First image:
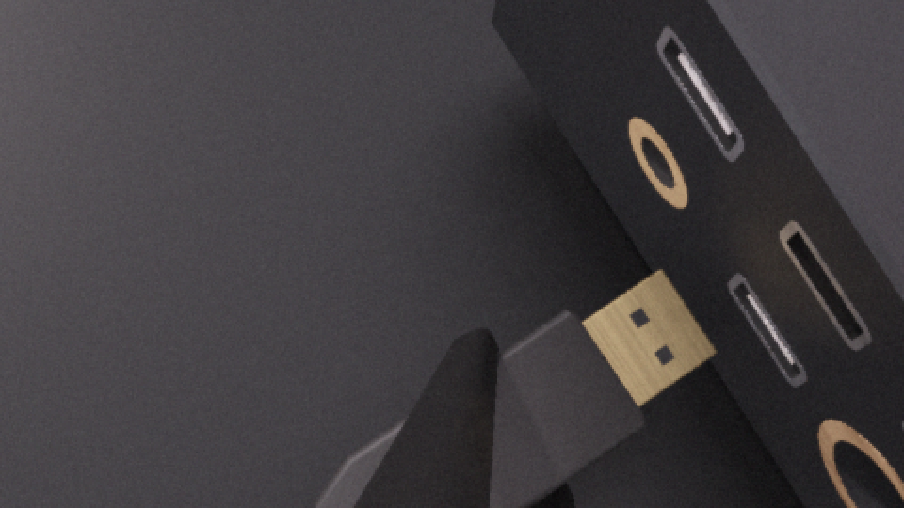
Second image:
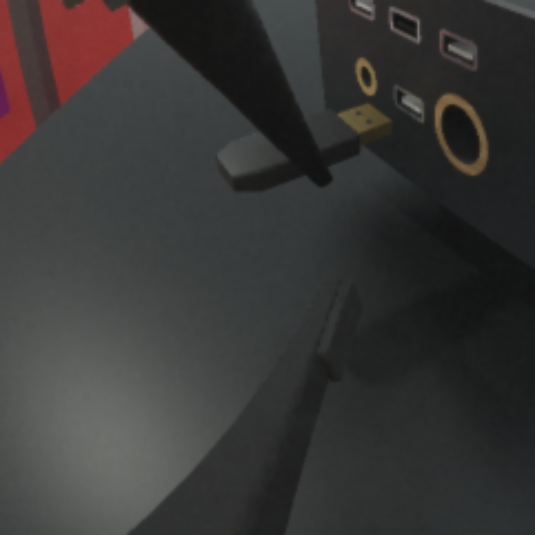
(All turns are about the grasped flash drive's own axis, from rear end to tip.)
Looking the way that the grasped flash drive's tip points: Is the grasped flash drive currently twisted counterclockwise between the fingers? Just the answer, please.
yes

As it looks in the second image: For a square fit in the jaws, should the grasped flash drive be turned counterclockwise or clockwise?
clockwise

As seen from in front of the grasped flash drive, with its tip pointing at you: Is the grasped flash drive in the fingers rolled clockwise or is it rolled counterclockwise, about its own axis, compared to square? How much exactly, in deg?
clockwise, 21°

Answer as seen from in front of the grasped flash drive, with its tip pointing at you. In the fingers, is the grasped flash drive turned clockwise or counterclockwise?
clockwise
